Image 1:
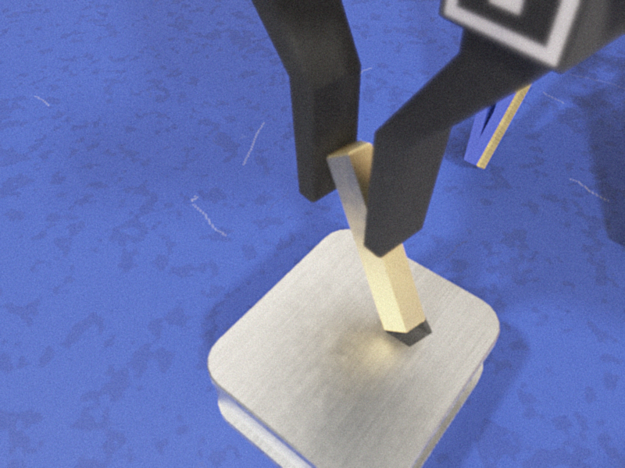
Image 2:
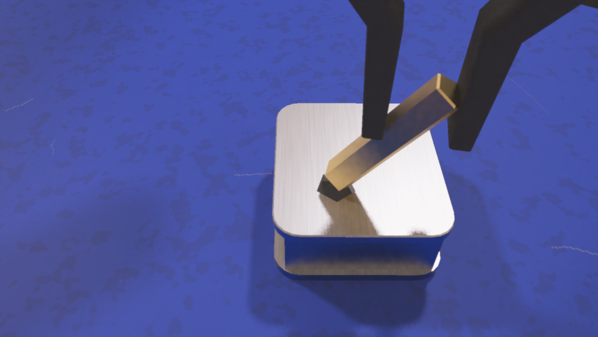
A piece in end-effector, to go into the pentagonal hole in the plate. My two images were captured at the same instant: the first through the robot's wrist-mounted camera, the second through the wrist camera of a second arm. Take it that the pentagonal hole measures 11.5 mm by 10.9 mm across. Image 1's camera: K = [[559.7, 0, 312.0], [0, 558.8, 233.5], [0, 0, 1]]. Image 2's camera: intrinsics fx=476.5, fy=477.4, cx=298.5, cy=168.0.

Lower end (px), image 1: (404, 322)
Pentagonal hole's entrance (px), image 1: (407, 325)
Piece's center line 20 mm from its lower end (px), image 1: (380, 247)
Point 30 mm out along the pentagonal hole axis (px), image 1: (425, 244)
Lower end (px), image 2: (337, 176)
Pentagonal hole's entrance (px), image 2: (335, 186)
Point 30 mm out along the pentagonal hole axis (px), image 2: (343, 106)
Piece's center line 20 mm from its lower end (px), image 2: (382, 142)
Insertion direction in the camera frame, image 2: [-0.01, 0.69, 0.72]
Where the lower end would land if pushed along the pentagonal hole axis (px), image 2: (336, 182)
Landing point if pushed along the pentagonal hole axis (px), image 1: (403, 328)
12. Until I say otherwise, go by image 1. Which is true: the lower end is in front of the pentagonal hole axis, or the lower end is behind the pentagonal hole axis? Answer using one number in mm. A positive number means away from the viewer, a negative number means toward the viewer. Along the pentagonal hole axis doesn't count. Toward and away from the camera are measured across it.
-1.3
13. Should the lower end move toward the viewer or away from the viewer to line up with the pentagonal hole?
Away
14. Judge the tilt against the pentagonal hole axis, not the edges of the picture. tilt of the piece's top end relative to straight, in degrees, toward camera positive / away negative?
-23°
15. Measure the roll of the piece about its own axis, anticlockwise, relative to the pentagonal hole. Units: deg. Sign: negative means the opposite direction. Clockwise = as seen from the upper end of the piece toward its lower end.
4
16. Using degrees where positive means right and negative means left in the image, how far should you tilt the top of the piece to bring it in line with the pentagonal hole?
26°
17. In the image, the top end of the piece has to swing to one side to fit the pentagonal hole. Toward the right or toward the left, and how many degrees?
Toward the right, 26°
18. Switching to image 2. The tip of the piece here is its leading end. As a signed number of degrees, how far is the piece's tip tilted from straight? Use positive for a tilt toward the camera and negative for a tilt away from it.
-6°
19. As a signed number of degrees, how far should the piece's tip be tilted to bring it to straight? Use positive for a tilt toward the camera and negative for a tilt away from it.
+6°
